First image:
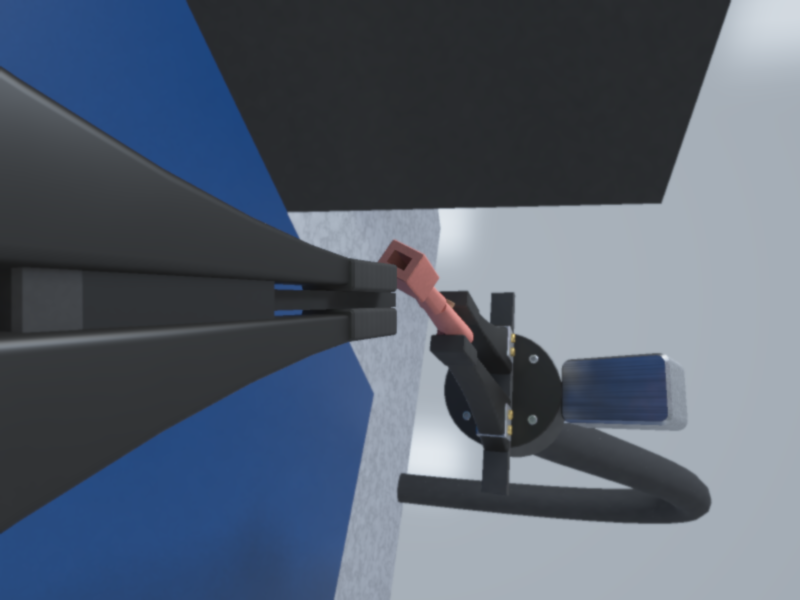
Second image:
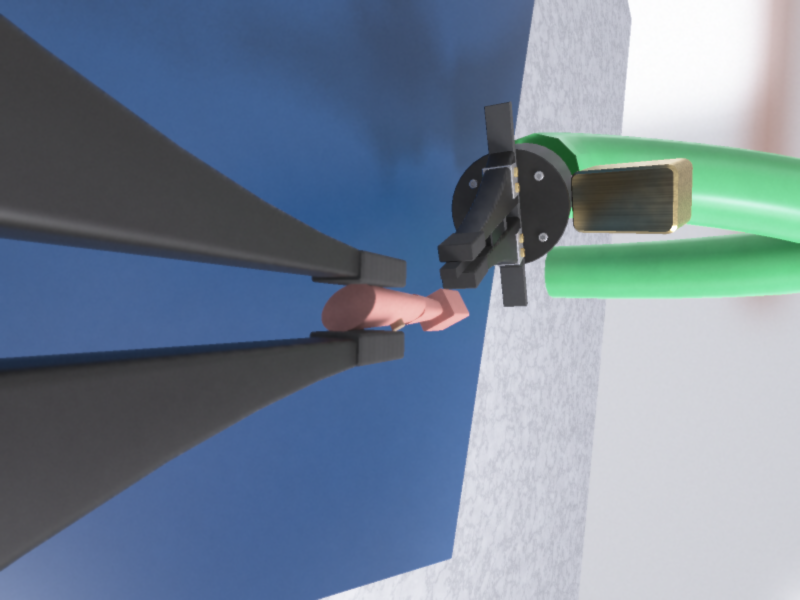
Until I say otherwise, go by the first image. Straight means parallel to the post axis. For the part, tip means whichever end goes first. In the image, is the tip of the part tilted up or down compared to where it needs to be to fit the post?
up
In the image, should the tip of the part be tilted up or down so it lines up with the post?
down
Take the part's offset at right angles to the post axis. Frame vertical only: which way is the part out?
Toward the top
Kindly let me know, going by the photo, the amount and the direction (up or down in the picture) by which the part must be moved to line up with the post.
Down, 11 mm
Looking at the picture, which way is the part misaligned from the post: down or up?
Up
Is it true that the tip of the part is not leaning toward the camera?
No
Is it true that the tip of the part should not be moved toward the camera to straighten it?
Yes
